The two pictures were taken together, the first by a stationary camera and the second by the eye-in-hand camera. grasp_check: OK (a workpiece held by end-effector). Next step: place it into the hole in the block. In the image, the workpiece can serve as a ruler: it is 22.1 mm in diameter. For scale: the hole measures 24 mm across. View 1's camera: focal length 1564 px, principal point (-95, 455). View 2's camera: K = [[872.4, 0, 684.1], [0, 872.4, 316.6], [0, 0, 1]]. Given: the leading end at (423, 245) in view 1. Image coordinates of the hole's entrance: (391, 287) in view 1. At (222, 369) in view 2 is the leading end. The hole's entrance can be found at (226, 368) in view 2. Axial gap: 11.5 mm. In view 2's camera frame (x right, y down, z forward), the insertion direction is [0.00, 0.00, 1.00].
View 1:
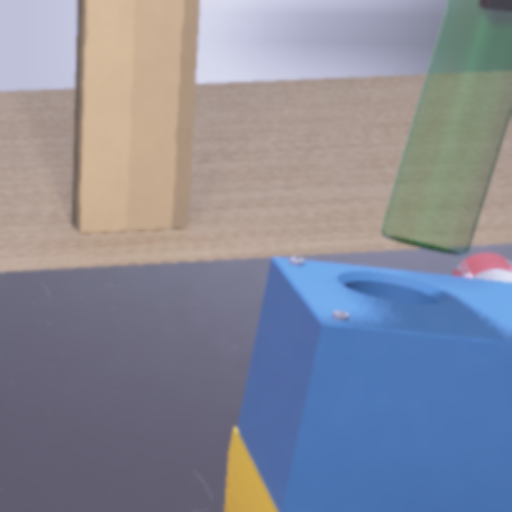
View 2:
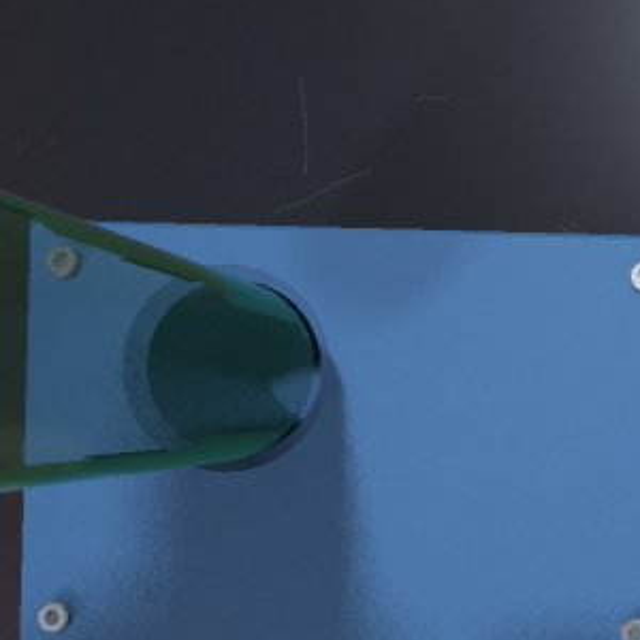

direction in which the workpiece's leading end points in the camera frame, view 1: [-0.20, 0.94, 0.27]
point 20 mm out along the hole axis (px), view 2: (131, 378)
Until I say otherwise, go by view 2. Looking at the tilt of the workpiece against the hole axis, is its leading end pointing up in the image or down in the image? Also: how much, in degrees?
5° down
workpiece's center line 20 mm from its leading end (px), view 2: (135, 360)
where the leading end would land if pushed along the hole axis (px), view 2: (268, 364)
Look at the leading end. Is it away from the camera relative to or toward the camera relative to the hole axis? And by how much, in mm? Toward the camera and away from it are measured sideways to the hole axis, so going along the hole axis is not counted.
6 mm toward
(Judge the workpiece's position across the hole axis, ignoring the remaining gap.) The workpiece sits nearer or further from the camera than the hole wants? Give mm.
Nearer, 6 mm.
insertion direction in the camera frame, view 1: [-0.10, 0.92, 0.38]
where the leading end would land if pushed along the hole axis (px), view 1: (412, 288)
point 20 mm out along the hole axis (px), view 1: (409, 210)
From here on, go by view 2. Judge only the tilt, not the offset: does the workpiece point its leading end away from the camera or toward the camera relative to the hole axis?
away
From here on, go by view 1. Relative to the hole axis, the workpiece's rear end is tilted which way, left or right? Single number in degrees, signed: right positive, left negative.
3
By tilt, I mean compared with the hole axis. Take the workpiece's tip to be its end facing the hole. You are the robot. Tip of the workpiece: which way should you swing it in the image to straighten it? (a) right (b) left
a
